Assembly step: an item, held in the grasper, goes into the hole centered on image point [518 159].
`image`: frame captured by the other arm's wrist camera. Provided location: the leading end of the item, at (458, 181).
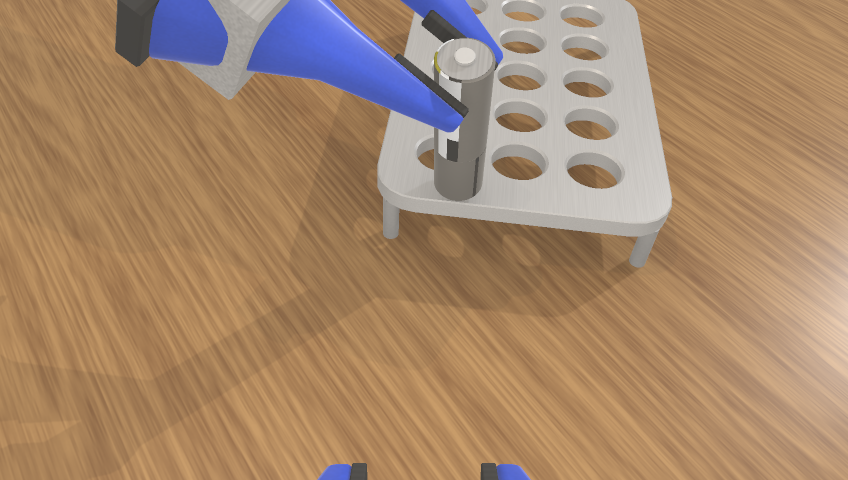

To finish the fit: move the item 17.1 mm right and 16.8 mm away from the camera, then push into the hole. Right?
No. Tilt the item's rear end 14 degrees away from the camera, pivoting on its tip. Then make that move, and slide it straight in.
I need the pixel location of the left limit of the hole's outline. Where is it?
(491, 156)
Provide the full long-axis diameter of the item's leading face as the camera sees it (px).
49 px
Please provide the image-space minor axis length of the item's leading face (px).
40 px
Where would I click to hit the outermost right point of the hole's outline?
(546, 163)
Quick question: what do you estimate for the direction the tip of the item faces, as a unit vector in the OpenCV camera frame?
[0.01, 0.49, 0.87]
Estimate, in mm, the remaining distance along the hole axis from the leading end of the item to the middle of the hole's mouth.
2.6 mm
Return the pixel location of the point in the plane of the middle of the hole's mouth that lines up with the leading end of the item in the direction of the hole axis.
(457, 187)
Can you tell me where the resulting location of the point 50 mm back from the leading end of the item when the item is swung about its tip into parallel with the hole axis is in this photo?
(475, 27)
